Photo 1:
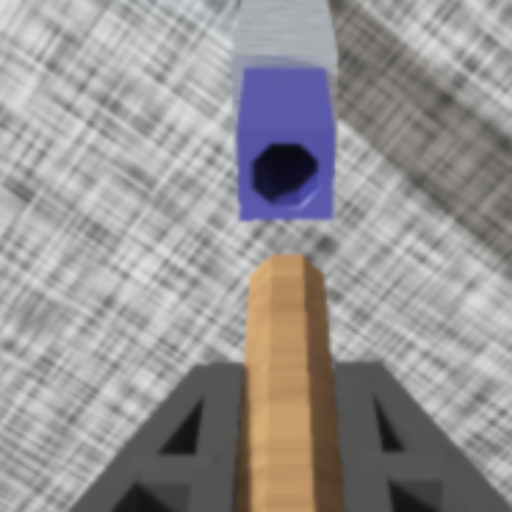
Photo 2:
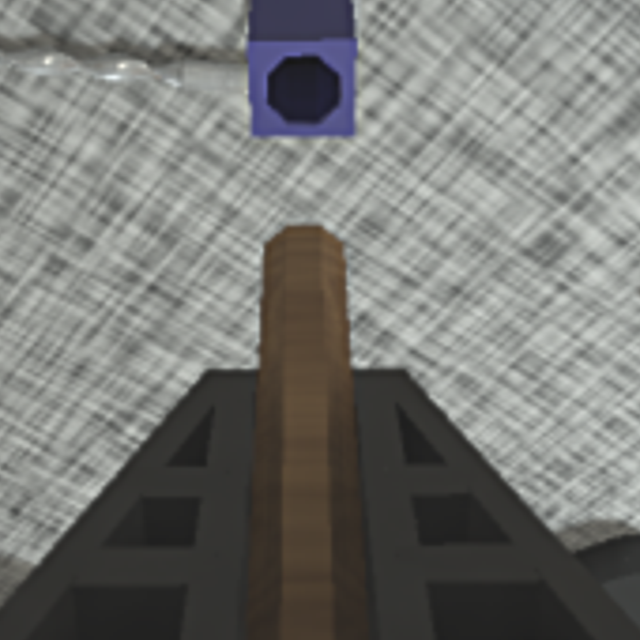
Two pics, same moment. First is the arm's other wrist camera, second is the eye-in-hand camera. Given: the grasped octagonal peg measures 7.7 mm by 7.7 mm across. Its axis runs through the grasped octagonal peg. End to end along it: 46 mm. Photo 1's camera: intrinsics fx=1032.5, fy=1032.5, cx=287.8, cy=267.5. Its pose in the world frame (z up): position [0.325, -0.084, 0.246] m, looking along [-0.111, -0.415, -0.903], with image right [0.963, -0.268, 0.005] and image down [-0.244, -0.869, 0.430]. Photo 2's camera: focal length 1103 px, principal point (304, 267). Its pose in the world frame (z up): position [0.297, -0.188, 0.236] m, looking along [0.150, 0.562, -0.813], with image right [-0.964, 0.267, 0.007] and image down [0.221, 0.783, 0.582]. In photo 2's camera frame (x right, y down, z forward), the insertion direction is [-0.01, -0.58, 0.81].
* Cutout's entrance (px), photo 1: (286, 175)
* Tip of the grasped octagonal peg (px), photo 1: (287, 287)
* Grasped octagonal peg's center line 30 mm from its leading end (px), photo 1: (289, 461)
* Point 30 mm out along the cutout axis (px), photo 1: (286, 273)
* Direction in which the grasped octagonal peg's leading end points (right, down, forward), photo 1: [-0.01, -0.43, 0.90]
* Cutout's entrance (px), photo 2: (302, 90)
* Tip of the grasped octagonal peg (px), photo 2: (303, 257)
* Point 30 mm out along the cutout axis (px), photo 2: (303, 229)
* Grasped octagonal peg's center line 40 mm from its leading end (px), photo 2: (307, 608)
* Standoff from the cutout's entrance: 3.4 cm
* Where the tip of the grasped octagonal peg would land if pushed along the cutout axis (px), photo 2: (302, 93)
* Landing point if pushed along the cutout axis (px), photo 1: (286, 172)
